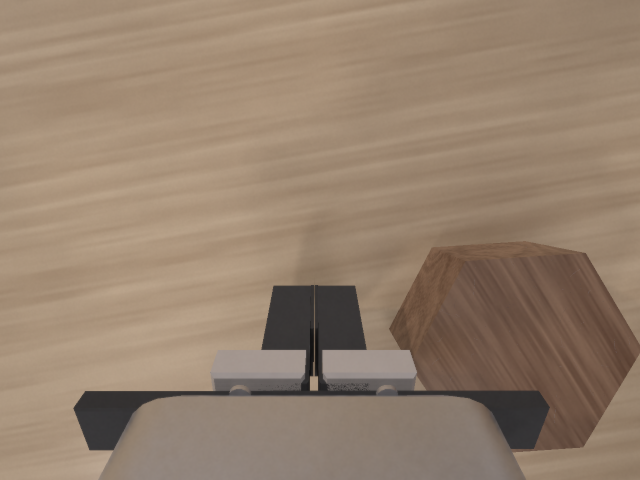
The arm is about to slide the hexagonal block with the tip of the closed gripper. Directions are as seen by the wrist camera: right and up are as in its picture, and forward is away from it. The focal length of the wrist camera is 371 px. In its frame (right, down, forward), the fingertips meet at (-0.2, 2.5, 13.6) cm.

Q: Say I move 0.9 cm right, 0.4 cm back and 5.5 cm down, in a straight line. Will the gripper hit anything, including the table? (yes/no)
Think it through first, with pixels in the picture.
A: Path of the gripper's tip: (314, 307) to (340, 463)
Height above the table: 1.1 cm to 2.1 cm
Nothing is in the way.
Answer: no

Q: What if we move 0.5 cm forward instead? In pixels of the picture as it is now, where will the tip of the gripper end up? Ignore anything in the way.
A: (314, 305)

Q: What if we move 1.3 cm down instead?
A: (314, 344)

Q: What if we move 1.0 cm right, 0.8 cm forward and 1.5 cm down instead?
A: (339, 343)

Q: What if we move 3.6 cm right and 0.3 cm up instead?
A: (411, 298)

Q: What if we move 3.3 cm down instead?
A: (314, 396)
